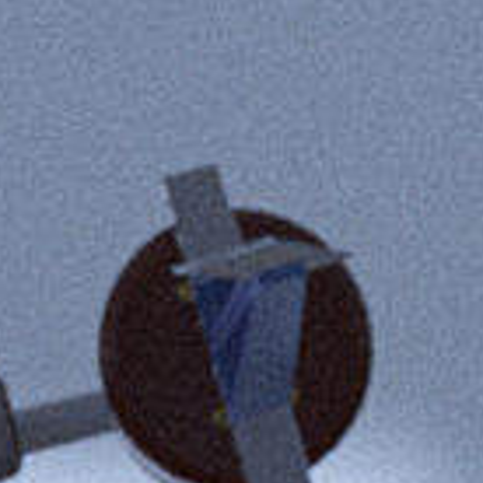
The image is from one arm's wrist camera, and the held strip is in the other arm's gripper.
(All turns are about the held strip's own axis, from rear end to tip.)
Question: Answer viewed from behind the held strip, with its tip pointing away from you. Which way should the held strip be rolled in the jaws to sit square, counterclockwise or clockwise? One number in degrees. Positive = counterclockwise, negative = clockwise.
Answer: -2.4
